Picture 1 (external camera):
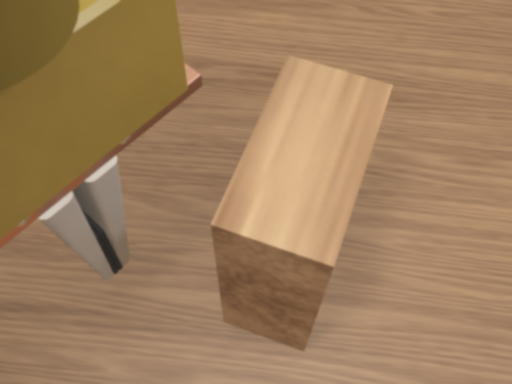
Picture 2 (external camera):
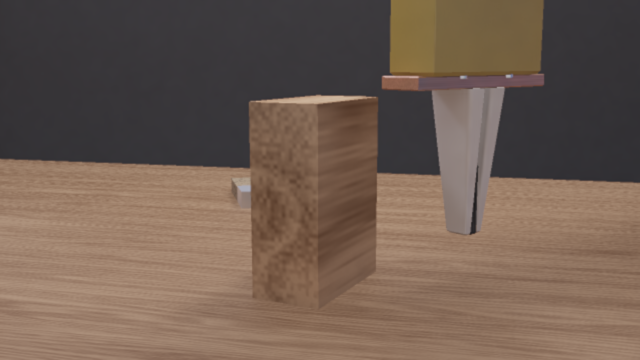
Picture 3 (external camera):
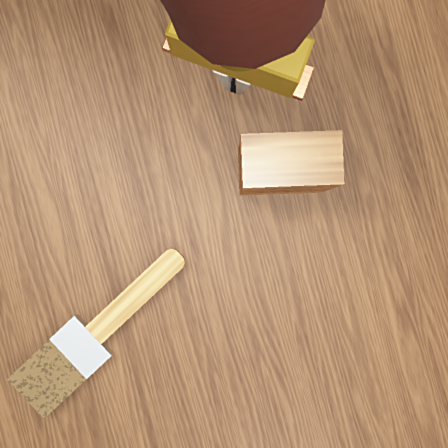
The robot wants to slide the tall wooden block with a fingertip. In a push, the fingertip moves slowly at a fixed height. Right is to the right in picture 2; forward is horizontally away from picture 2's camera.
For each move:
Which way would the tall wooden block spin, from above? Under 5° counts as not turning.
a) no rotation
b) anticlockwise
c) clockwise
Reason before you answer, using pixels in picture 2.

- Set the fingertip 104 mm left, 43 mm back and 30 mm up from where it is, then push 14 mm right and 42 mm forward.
Center of mass: [317, 193]
Path: [240, 189] to [278, 173]
Looking along the push, its line passes 17 mm left of the center of mass.
Pushing on the left turns it clockwise.
Answer: c
